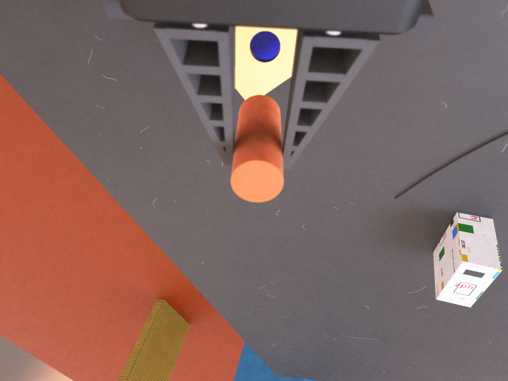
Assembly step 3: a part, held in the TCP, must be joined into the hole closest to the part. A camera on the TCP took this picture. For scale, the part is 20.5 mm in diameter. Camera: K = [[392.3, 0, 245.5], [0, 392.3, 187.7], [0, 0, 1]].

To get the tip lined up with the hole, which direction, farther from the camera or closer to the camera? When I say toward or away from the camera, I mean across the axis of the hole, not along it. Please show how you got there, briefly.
Tip at x=259, y=113, hole at x=265, y=47
Gap along the axis ≈ 89.6 mm
Pushed straight in, it lands at x=263, y=55
Its miss has a component of 8.1 px farther from the camera
Scale that way ≈ 1.5 px/mm
Offset = 8.1 / 1.5 = 5.4 mm
Final answer: Closer
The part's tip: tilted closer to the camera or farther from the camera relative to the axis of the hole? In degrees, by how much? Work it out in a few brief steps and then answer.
If it were straight, the part would be seen about 26° from end-on
It's seen about 28° from end-on
Its tail end leans 28 - 26 = 2° farther from the camera, so its tip points closer to the camera
Final answer: Closer, 2°
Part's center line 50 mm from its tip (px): x=257, y=174
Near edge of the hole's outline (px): x=266, y=30
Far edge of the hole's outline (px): x=263, y=62
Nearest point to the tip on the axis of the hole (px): x=261, y=103
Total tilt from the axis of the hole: 2°
